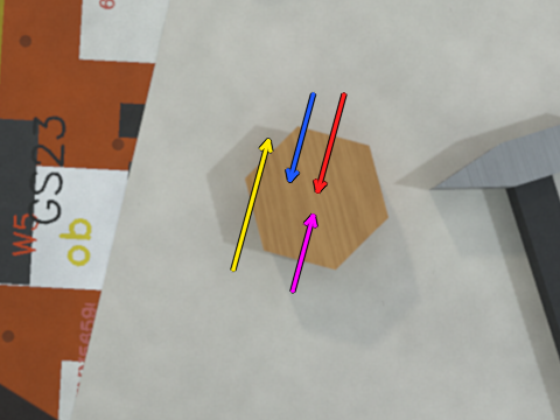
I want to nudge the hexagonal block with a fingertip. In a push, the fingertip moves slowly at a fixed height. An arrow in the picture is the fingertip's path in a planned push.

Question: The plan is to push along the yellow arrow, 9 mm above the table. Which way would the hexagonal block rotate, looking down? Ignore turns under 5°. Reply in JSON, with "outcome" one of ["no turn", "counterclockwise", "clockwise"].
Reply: {"outcome": "clockwise"}
